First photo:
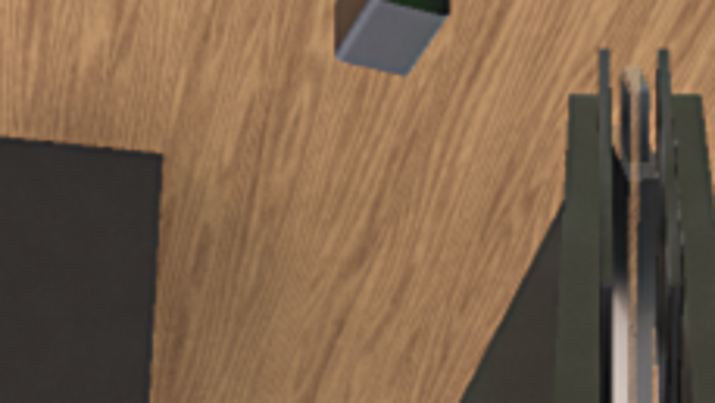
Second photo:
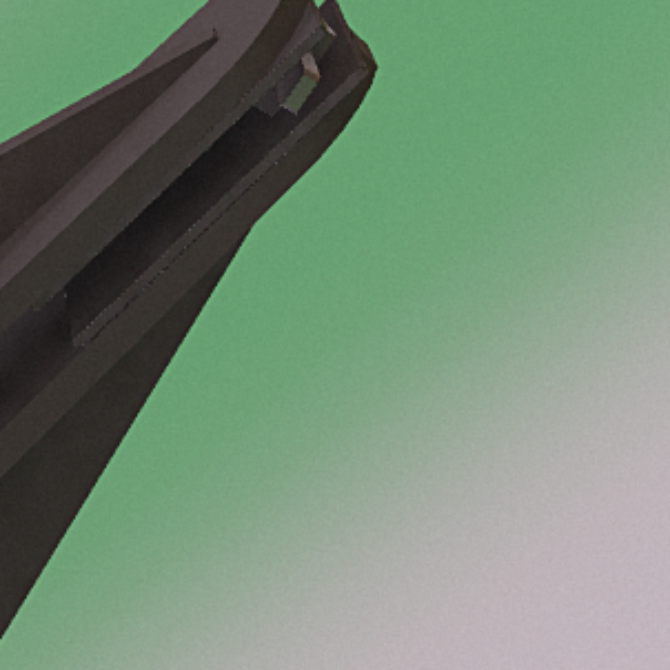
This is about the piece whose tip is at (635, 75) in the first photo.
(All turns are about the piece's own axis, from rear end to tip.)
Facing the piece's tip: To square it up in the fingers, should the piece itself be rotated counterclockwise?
no
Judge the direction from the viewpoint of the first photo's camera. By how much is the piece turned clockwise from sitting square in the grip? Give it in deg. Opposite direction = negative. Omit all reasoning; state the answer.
-12
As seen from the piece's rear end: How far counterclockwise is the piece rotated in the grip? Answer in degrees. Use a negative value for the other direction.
-12
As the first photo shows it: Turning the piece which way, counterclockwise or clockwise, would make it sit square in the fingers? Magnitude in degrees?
clockwise, 12°
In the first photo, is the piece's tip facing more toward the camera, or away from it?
toward
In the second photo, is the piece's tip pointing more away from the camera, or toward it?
toward
